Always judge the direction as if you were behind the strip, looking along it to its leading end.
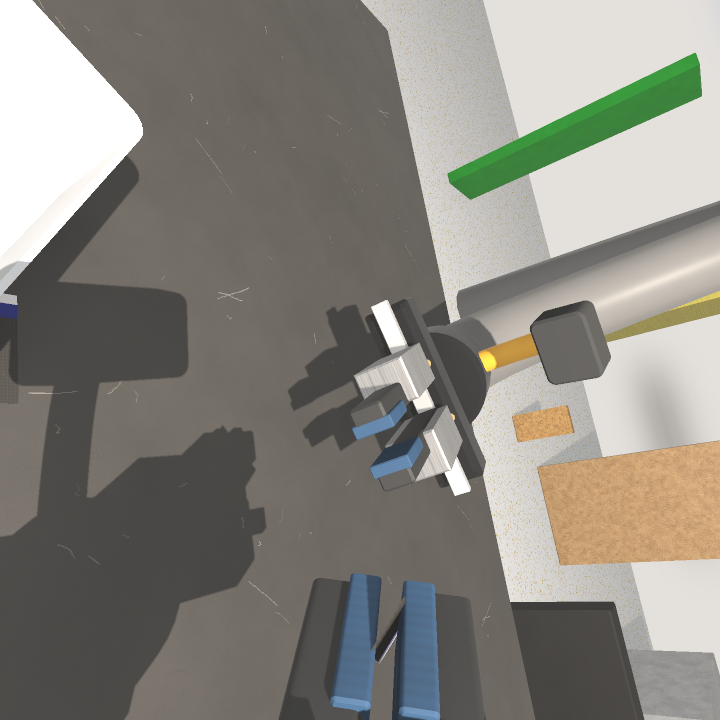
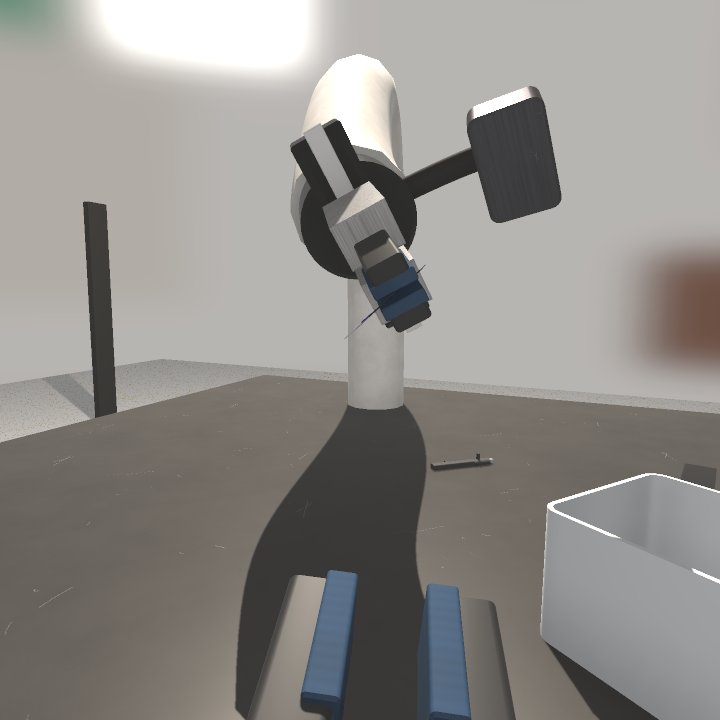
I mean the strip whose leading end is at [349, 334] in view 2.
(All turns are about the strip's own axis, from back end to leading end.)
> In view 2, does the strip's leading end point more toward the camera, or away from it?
toward
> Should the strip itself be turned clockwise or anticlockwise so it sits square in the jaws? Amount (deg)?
anticlockwise, 29°
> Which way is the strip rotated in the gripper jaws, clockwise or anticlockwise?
clockwise
